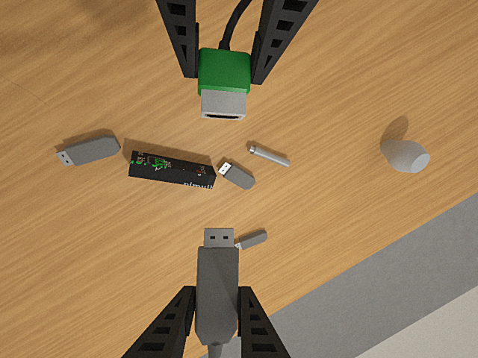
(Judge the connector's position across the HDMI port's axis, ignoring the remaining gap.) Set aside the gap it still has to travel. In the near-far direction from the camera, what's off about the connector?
It's too far from the camera.
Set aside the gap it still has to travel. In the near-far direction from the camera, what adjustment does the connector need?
Move it nearer the camera.
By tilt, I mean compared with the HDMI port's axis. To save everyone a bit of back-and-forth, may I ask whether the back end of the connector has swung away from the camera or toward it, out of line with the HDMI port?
Toward
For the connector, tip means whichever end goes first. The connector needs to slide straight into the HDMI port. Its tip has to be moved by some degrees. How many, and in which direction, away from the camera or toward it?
10 degrees, toward the camera.
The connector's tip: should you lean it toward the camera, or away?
toward
